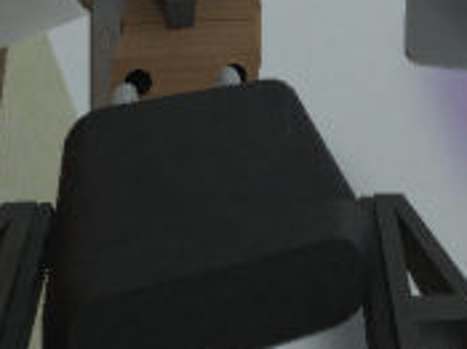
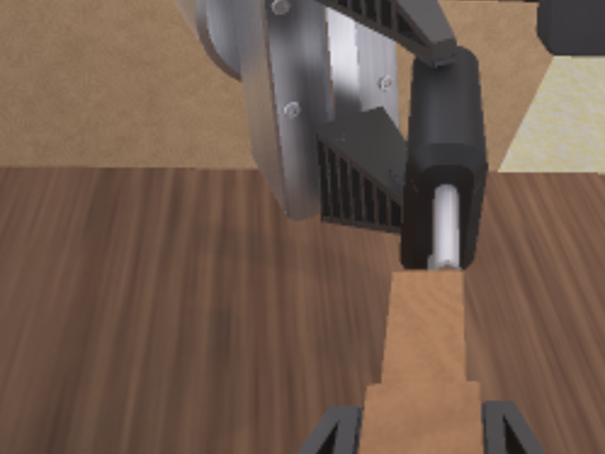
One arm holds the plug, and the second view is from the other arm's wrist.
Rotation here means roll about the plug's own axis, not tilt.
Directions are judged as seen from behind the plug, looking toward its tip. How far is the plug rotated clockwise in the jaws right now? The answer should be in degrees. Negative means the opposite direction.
-5.5

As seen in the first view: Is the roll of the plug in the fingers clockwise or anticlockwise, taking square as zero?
Anticlockwise

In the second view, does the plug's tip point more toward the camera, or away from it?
Toward

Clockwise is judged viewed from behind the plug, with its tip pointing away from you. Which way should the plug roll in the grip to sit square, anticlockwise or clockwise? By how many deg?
Clockwise, 5.5°

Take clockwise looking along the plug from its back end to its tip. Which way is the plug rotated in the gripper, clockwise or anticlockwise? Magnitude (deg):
Anticlockwise, 5.5°
